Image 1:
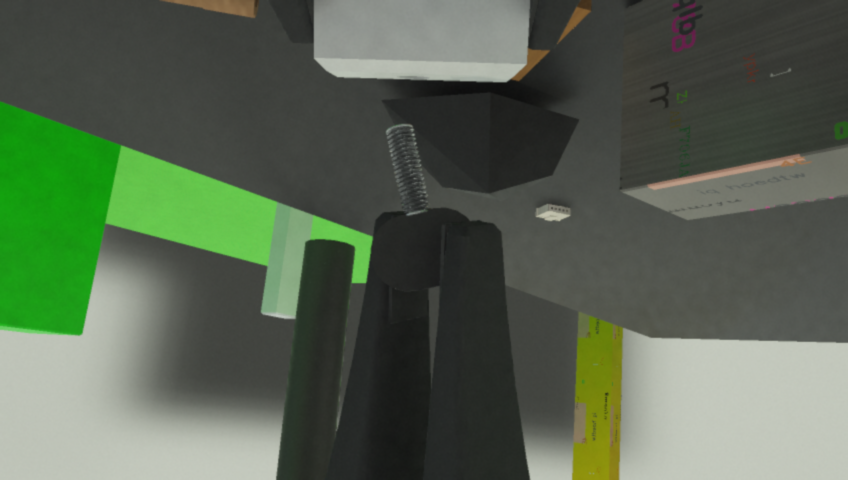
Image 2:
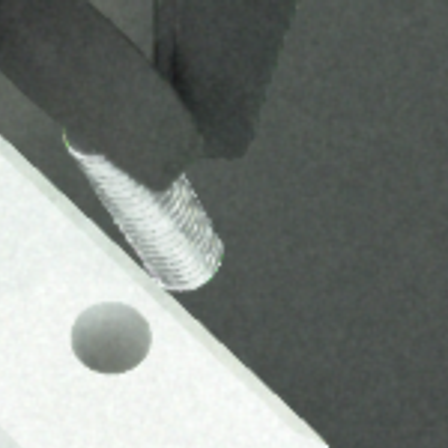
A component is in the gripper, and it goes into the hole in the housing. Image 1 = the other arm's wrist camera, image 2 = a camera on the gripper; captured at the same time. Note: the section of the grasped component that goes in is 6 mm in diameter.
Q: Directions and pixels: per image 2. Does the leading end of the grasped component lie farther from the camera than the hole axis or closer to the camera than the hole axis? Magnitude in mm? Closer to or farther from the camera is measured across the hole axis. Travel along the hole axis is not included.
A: 2 mm farther
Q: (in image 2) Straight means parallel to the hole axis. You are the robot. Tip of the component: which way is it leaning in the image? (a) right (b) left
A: a
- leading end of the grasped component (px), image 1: [399, 128]
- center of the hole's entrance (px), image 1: [413, 77]
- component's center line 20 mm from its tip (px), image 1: [418, 219]
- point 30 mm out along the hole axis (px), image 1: [408, 224]
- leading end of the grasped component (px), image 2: [186, 258]
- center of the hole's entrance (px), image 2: [111, 337]
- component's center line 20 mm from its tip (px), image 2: [96, 113]
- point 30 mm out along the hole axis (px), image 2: [120, 120]
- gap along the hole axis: 10 mm
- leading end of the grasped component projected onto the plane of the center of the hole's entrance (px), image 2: [179, 323]
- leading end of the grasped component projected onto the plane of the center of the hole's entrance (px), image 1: [400, 78]
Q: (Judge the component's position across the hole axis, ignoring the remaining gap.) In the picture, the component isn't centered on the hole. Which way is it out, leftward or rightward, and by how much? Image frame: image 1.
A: Leftward, 3 mm
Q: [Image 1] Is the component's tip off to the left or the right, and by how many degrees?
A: The left, 13°
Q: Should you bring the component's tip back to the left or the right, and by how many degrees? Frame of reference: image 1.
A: The right, 13°
